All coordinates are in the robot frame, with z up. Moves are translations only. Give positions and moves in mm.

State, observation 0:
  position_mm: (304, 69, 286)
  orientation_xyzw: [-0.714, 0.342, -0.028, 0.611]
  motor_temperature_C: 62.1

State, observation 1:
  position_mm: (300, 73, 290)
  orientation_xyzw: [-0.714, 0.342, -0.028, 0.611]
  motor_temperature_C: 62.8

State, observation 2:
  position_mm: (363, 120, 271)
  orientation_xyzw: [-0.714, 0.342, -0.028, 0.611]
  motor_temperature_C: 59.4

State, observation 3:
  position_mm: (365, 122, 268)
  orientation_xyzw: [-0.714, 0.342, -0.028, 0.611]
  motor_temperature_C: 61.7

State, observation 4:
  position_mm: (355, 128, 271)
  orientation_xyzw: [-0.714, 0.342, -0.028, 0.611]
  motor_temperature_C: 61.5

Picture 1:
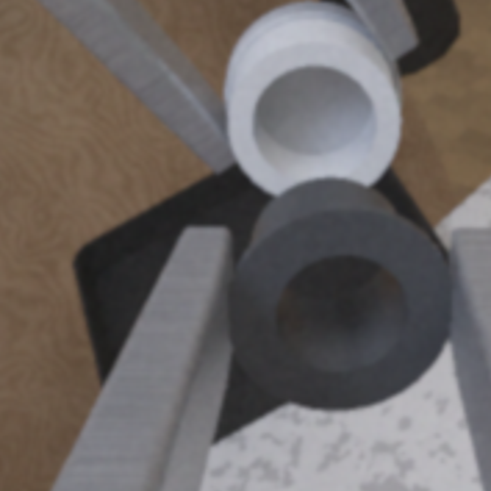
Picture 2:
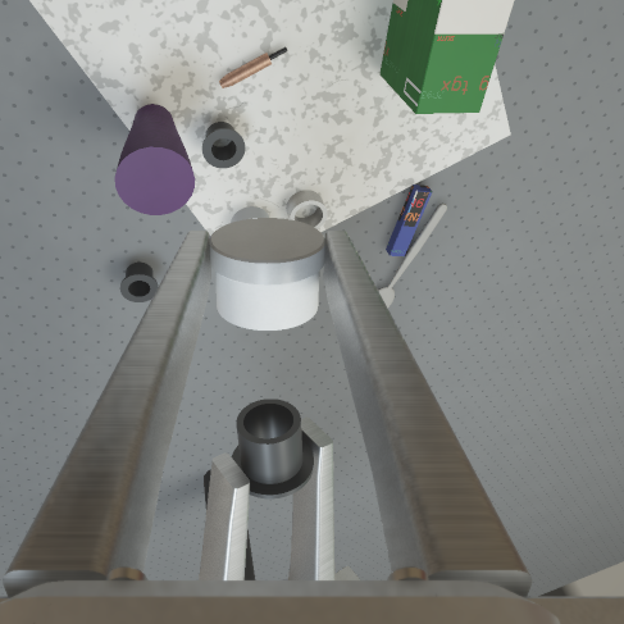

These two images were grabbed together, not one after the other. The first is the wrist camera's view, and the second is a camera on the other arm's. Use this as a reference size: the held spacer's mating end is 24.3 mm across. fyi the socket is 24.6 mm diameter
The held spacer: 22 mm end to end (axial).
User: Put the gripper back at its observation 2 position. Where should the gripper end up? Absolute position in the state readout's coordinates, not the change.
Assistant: (363, 120, 271)
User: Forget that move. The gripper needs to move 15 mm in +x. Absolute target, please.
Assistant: (370, 128, 271)
